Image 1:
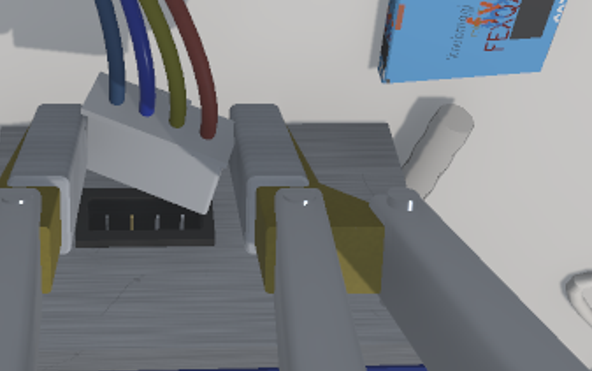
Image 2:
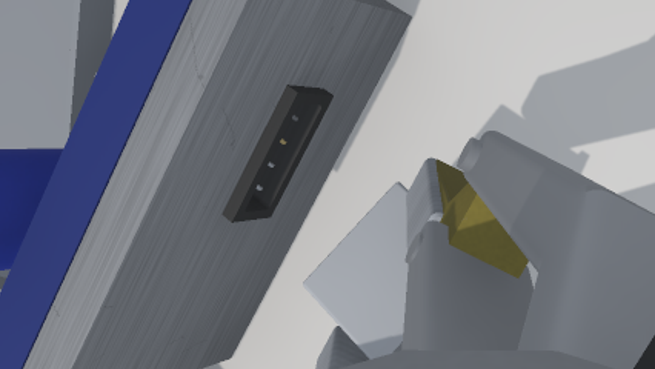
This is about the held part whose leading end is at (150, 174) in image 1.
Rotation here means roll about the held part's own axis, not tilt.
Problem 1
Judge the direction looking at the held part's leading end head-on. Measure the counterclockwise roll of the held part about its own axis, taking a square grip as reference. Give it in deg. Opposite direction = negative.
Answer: 20
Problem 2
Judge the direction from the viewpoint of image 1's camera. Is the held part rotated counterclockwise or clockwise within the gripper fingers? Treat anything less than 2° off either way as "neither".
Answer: Clockwise
